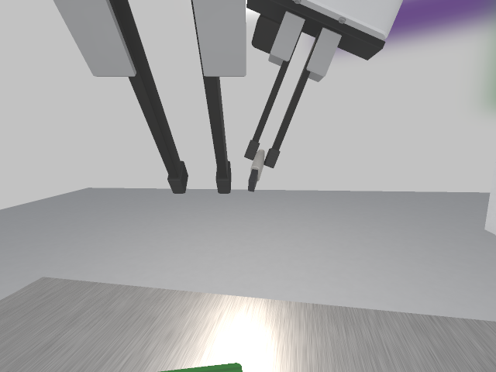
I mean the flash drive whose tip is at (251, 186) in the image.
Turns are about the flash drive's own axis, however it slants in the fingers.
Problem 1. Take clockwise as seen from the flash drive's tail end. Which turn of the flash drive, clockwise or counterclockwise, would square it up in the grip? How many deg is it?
Counterclockwise, 15°
